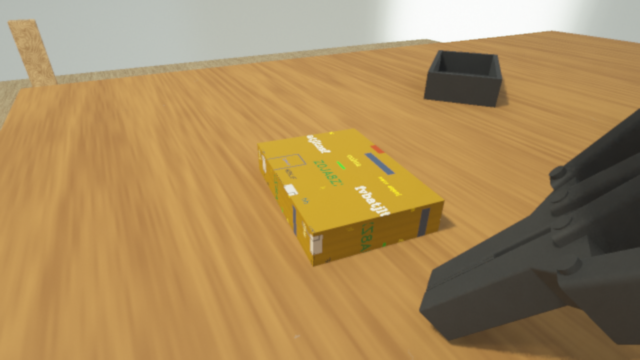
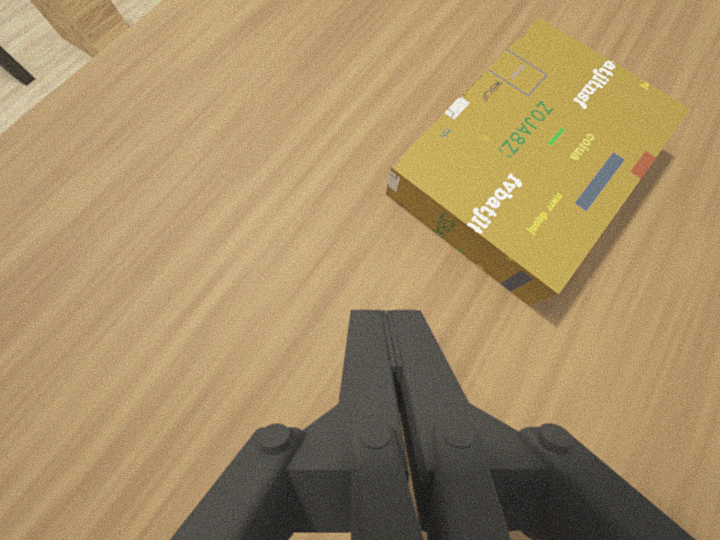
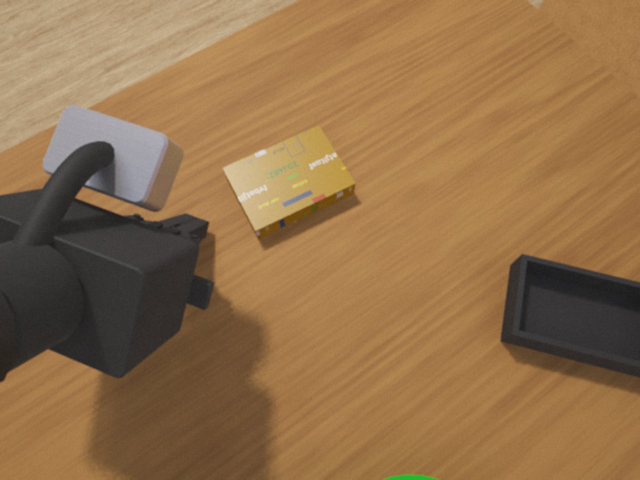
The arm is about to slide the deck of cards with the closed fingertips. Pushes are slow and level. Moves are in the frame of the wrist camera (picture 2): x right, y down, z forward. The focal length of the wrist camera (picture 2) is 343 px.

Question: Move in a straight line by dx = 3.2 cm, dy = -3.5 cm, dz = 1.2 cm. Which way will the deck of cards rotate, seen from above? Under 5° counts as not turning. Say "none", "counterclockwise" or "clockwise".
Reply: none
